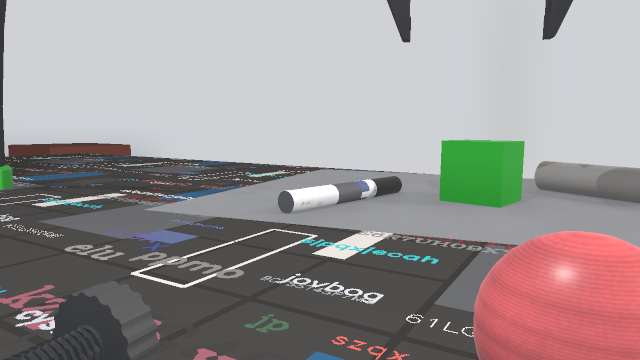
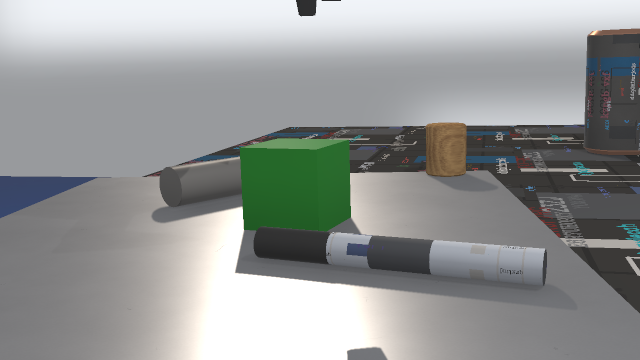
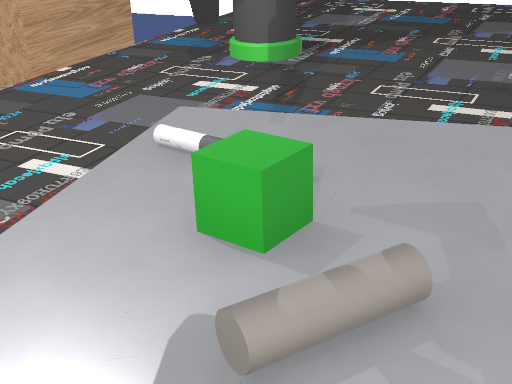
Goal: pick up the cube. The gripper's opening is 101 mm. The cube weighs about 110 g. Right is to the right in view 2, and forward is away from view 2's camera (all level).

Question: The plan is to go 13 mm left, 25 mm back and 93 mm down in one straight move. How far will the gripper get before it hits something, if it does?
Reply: About 83 mm
